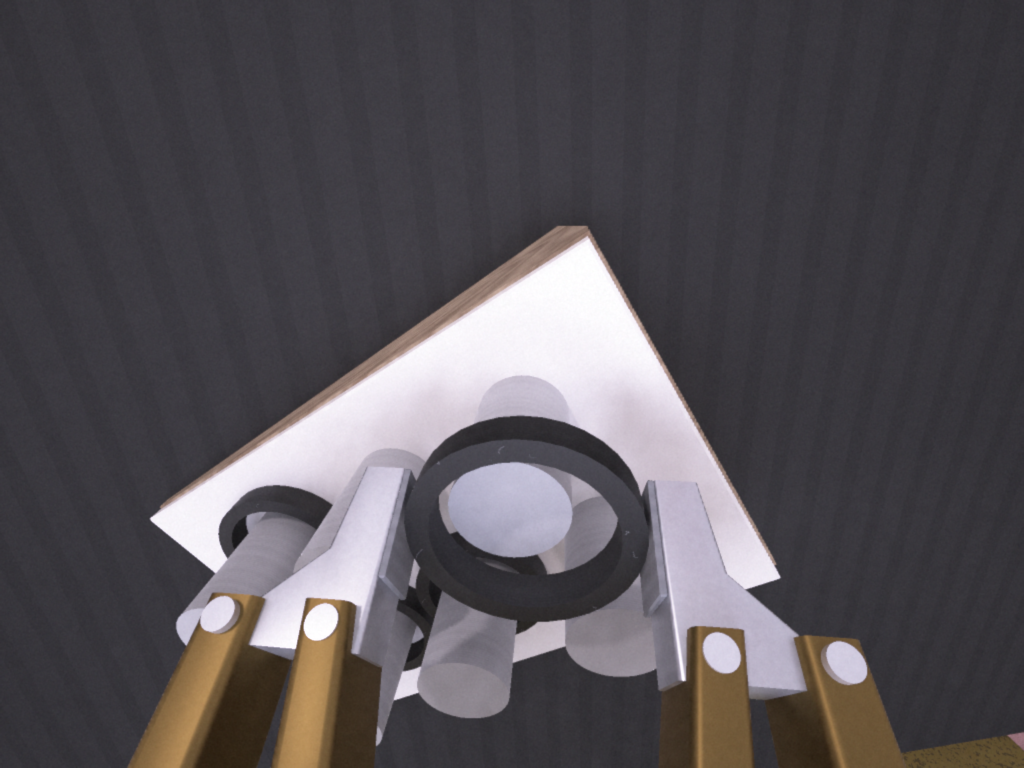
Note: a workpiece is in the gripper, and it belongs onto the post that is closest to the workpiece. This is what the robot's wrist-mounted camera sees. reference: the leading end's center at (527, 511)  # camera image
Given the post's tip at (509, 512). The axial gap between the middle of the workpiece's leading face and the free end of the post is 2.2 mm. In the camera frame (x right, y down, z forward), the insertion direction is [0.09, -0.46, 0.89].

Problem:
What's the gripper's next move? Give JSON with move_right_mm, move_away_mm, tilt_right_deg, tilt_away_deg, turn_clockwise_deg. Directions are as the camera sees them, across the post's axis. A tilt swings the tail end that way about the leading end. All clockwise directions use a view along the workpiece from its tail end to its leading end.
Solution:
{"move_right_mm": -3.2, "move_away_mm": 2.8, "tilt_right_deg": 1, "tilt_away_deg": 0, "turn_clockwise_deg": 0}
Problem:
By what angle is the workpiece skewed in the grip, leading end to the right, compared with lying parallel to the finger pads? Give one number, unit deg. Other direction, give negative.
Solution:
1
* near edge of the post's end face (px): (515, 462)
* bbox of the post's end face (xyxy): [448, 461, 571, 557]
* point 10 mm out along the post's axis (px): (503, 553)
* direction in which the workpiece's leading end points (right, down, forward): [0.10, -0.46, 0.88]
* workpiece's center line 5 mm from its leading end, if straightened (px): (524, 531)
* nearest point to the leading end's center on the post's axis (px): (508, 520)
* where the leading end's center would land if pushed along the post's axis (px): (527, 503)
